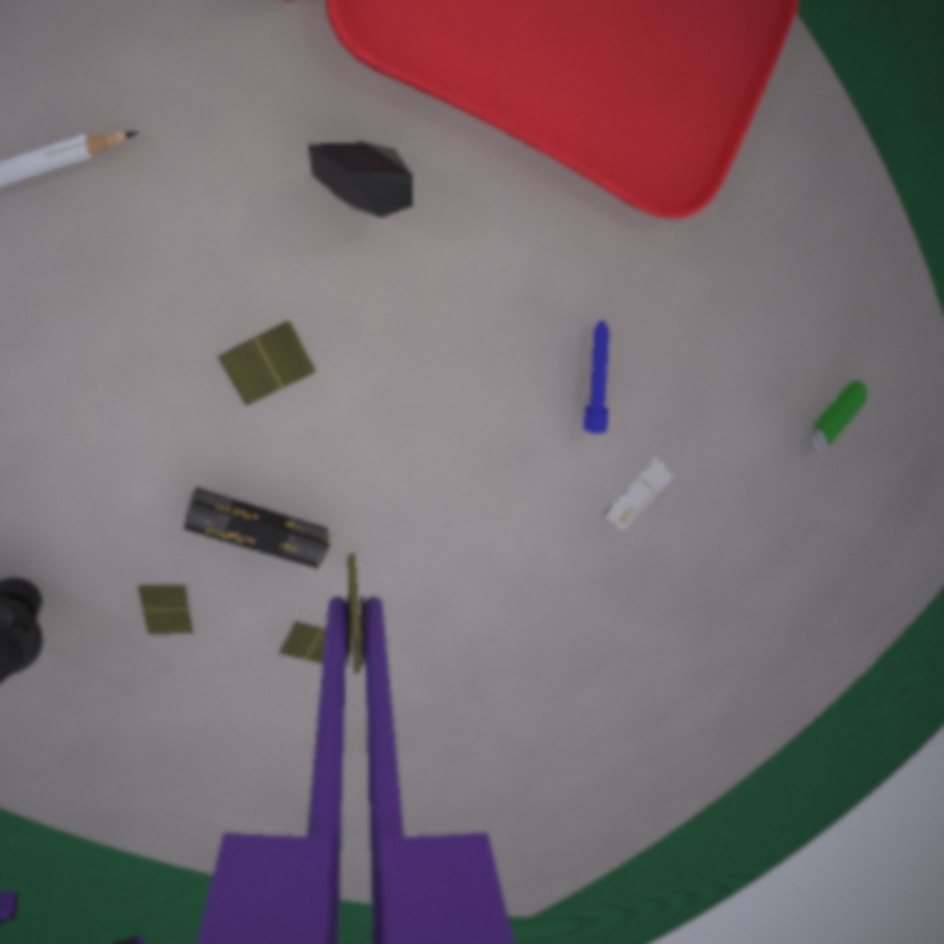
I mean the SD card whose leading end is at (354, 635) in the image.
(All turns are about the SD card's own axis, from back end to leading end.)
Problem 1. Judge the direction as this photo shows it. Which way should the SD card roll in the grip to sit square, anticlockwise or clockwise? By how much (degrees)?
4° clockwise
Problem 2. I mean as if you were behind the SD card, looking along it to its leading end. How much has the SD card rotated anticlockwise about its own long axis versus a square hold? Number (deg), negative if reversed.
4
